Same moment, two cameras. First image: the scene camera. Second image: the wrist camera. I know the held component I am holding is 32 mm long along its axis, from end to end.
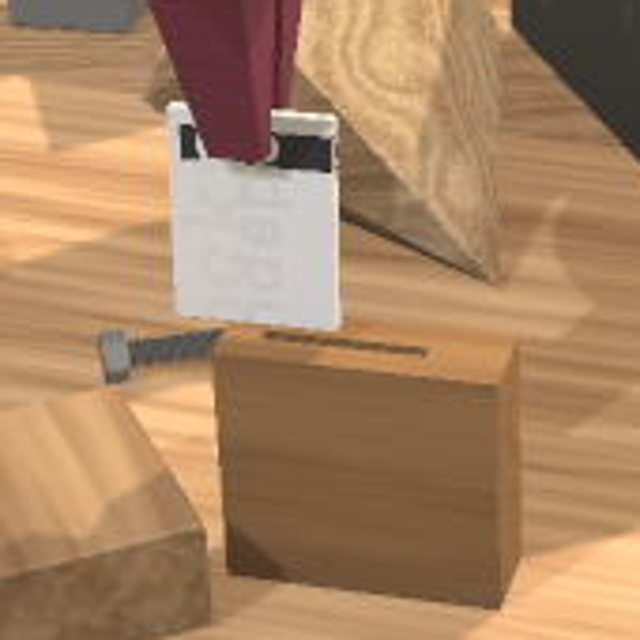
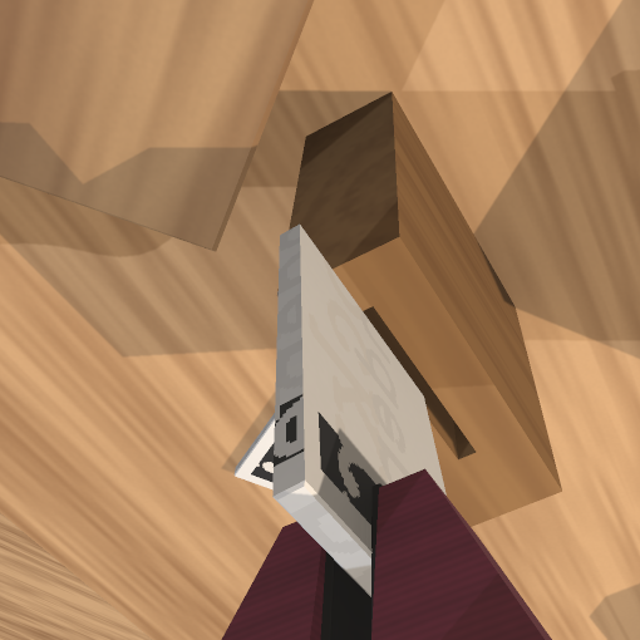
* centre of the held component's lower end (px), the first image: [257, 321]
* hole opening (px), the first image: [344, 343]
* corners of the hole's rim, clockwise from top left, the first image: [265, 330], [428, 348], [424, 357], [260, 338]
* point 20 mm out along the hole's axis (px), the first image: [338, 220]
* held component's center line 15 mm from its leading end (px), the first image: [254, 224]
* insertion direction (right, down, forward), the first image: [0.05, 0.82, 0.57]
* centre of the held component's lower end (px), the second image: [357, 321]
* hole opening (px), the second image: [418, 389]
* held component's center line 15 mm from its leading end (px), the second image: [370, 422]
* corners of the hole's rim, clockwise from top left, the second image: [352, 315], [373, 306], [476, 452], [458, 459]
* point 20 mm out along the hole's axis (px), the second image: [429, 542]
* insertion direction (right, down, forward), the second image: [-0.07, -0.56, 0.83]
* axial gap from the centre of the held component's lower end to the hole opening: 0.23 cm
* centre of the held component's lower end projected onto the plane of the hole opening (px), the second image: [357, 307]
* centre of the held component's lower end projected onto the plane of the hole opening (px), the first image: [258, 334]
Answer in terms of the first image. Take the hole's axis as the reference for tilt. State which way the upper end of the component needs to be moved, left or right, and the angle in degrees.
Left, 1.7 degrees
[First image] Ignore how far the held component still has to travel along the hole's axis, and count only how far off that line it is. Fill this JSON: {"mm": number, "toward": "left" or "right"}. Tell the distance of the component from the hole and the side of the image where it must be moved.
{"mm": 12.2, "toward": "right"}
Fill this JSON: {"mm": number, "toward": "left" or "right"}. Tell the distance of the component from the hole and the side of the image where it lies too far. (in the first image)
{"mm": 12.2, "toward": "left"}
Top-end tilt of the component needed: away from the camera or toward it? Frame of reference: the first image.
The top end needs tilting 5.9° toward the camera.
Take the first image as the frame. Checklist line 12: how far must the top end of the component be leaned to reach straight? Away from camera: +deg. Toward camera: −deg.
-5.9°
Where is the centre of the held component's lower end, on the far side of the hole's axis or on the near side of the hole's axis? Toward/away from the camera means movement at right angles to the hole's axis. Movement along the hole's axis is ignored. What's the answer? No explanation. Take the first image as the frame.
far side
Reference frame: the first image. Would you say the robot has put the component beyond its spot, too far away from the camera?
Yes
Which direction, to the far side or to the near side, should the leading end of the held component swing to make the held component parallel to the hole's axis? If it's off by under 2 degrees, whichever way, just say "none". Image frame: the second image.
near side
